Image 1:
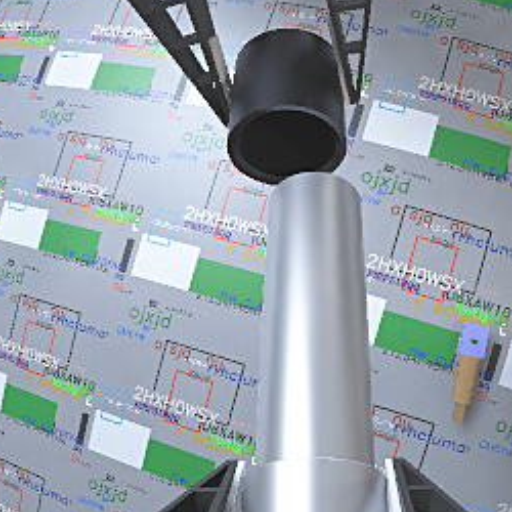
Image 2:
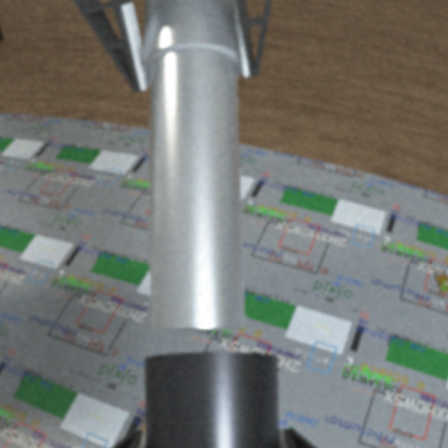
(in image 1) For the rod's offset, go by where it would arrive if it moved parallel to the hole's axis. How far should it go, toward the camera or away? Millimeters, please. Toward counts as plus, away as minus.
+15.8 mm
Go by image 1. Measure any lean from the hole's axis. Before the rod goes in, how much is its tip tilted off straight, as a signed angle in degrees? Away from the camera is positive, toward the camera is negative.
+6°
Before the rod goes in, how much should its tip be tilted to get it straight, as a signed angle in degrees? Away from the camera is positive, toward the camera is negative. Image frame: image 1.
-6°
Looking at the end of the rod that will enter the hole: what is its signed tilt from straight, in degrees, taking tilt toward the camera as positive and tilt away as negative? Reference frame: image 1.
-6°
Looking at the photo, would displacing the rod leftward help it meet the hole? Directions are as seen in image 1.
Yes
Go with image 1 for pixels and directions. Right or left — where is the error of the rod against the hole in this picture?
Right
